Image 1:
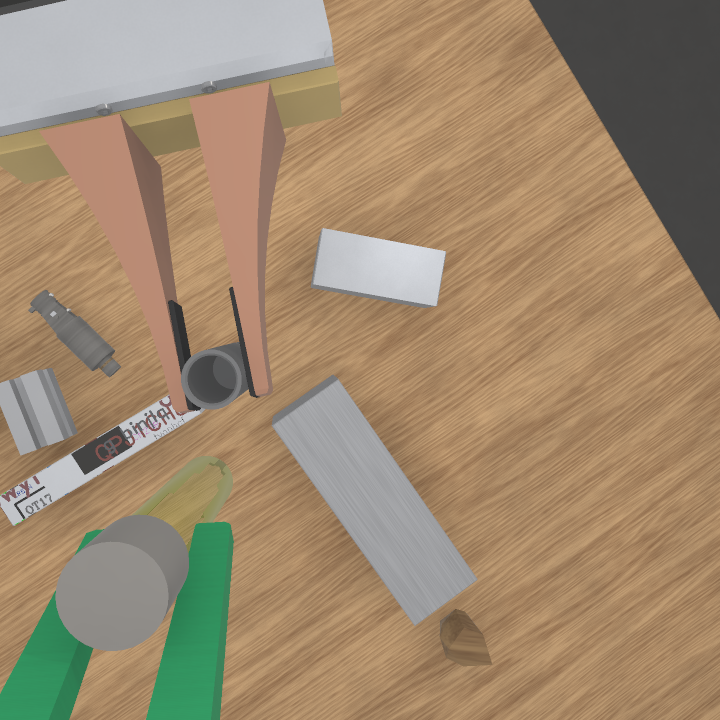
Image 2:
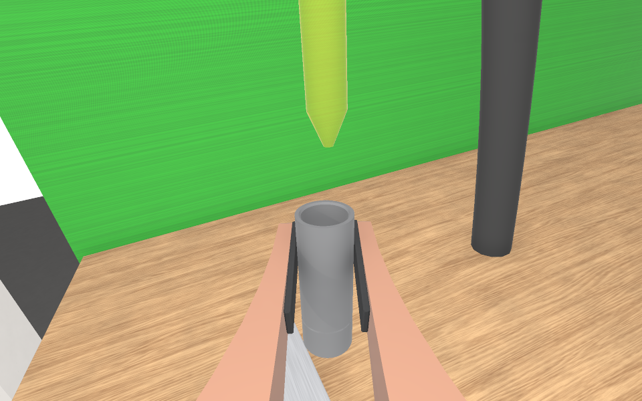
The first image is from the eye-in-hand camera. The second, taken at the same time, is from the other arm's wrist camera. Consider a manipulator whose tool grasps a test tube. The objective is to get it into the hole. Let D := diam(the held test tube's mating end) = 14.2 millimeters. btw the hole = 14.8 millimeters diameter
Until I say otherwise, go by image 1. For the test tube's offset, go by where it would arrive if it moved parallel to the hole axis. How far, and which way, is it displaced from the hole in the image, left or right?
3.4 mm right
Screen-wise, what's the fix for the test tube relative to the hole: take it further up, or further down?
Take it further up on the screen.
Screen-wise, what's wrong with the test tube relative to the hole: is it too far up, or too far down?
It's too far down on the screen.
